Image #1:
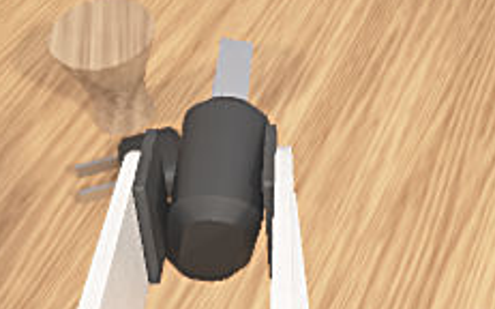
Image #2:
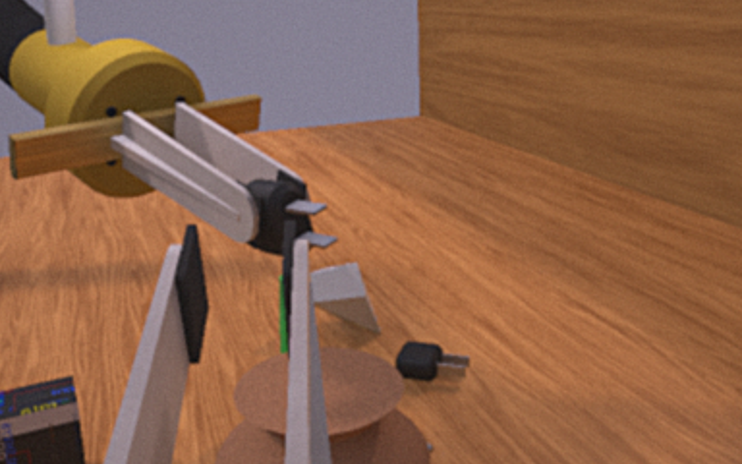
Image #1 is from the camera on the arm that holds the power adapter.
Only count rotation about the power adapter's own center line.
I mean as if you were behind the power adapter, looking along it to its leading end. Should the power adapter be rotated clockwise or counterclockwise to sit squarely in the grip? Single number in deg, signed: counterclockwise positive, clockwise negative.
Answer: 12.3
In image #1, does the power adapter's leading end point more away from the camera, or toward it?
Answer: away
